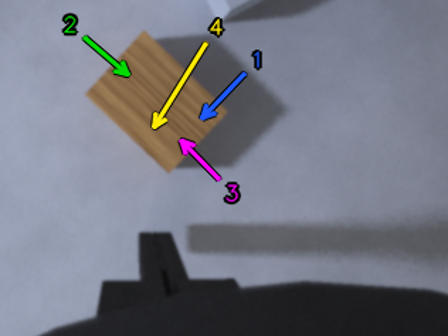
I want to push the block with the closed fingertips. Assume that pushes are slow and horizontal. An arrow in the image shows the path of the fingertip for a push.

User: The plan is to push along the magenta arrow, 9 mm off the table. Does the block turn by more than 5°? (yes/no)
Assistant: no
